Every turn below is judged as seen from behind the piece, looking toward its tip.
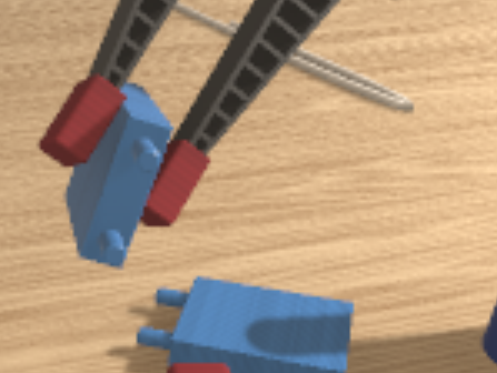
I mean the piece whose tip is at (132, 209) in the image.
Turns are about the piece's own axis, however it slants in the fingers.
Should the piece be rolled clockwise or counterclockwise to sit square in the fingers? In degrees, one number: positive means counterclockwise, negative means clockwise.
19
